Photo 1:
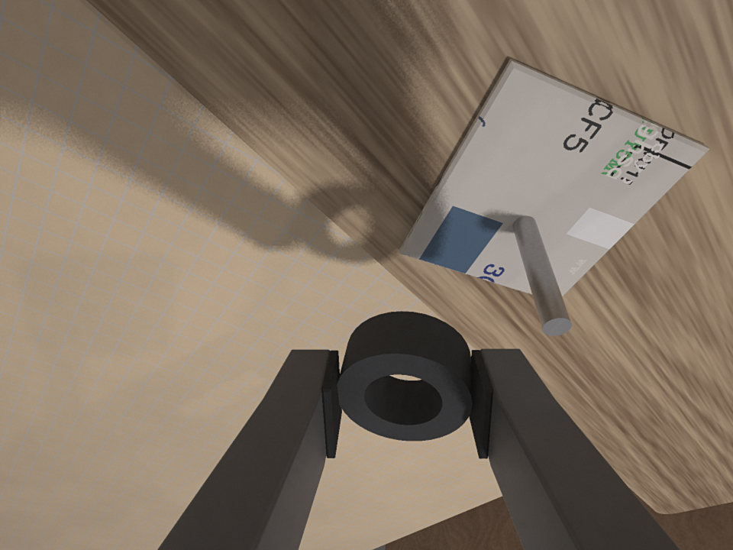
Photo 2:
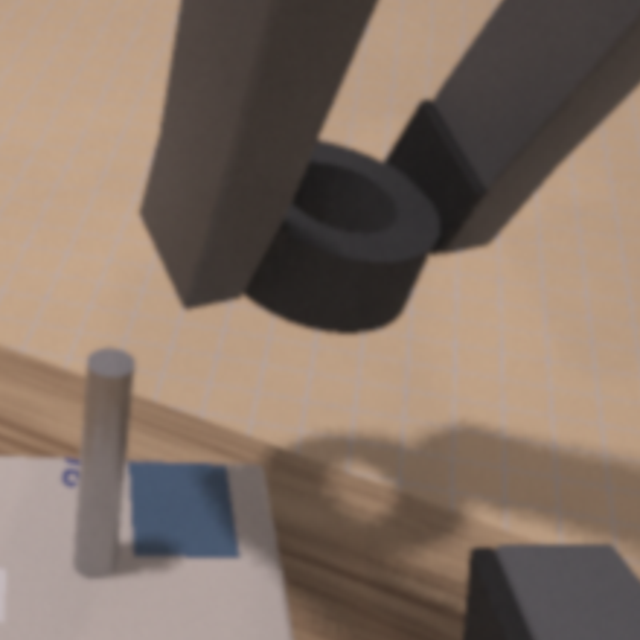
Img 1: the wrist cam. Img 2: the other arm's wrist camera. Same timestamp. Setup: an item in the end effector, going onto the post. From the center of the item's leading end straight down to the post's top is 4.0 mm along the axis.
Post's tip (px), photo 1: (557, 327)
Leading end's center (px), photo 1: (408, 356)
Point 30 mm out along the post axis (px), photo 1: (596, 449)
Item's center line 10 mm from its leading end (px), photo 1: (404, 389)
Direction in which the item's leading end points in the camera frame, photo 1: [0.14, -0.60, 0.79]
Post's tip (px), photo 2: (111, 362)
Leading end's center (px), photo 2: (310, 269)
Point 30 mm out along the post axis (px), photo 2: (126, 170)
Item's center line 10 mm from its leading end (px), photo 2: (332, 215)
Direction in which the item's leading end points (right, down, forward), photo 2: [-0.23, 0.76, 0.61]
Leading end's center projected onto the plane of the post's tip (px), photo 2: (306, 291)
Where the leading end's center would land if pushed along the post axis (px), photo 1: (407, 343)

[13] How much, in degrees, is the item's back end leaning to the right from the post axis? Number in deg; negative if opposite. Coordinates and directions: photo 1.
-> -4.9

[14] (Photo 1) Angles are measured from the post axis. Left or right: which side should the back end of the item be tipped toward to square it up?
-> Right

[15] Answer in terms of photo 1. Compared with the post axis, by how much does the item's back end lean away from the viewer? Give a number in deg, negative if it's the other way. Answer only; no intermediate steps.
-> -8.7

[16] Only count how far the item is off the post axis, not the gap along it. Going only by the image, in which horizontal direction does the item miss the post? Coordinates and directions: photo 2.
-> Rightward

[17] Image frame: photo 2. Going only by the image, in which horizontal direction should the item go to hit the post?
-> Leftward
